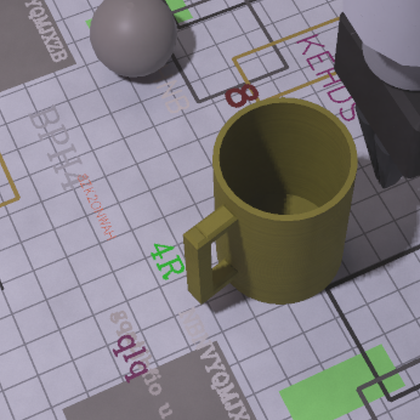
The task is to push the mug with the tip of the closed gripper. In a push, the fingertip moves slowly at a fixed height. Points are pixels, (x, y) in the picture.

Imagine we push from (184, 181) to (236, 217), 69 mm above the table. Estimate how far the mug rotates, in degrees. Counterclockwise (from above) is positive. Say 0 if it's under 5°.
29
